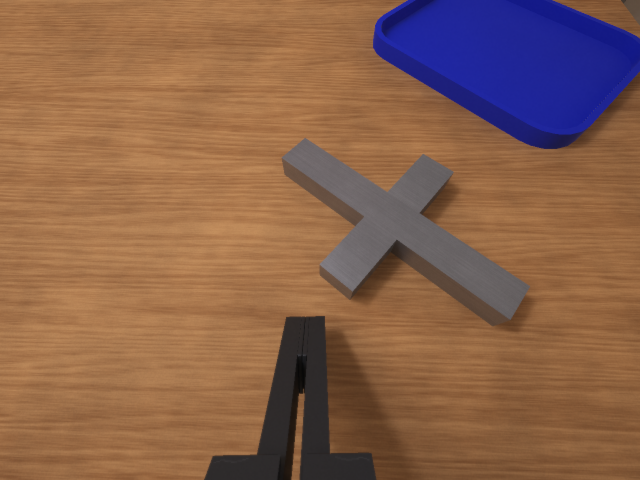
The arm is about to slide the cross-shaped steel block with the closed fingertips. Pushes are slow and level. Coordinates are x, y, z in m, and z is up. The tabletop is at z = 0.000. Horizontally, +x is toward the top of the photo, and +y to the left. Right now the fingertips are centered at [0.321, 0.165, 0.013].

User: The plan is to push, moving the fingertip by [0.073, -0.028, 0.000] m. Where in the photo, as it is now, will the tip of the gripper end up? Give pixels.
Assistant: [352, 215]

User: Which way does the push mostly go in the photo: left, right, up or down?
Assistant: up

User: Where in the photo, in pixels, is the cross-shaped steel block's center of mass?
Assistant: [388, 222]

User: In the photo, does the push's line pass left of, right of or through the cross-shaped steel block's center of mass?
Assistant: Left of it

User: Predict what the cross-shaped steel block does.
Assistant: It slides, and turns clockwise by about 25° (seen from above).
